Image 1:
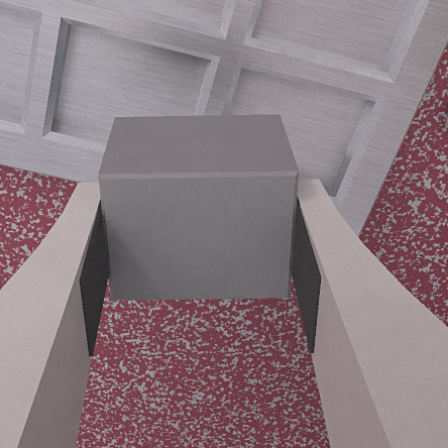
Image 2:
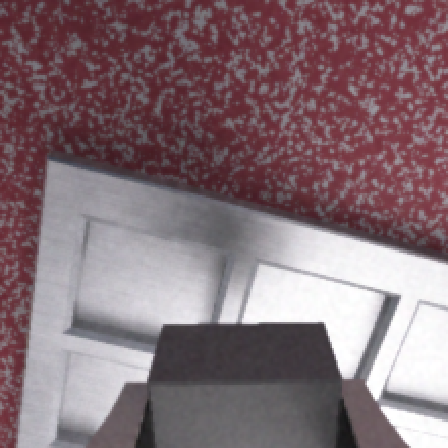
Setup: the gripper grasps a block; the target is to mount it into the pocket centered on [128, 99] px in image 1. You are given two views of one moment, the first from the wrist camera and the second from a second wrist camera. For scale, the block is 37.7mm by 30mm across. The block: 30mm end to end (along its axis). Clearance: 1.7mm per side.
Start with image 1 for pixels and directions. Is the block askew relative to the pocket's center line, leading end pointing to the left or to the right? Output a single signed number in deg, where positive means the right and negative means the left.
0
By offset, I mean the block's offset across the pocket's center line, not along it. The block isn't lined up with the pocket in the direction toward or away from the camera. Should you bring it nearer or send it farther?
Nearer
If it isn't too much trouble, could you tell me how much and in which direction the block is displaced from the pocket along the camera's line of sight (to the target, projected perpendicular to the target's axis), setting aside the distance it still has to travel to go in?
2.0 mm away from the camera
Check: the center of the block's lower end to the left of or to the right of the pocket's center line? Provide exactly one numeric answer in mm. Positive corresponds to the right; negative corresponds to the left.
20.7
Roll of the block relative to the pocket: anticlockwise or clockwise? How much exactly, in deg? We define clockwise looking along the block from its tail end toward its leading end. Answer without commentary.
anticlockwise, 16 deg
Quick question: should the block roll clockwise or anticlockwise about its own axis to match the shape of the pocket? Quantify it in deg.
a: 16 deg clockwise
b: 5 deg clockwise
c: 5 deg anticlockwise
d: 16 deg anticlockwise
a
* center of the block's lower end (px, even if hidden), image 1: (198, 172)
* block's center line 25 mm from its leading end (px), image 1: (199, 228)
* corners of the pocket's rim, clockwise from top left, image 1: (67, 25), (211, 62), (182, 164), (49, 133)
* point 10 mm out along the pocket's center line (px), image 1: (124, 111)
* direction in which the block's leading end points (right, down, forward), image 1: [0.00, -0.47, 0.88]
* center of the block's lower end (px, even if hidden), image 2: (244, 378)
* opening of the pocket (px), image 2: (310, 334)
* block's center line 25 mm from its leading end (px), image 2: (245, 433)
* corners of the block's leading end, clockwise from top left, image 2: (166, 325), (321, 322), (316, 426), (174, 428)
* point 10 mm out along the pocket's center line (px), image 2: (313, 347)
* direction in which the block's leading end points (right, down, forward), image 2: [0.00, -0.47, 0.88]
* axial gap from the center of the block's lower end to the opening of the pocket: 37.6 mm
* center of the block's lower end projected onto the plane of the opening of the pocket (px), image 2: (243, 319)
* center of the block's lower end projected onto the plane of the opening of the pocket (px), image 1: (197, 114)
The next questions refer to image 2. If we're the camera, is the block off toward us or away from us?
toward us
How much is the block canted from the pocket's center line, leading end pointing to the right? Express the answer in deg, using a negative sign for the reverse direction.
0
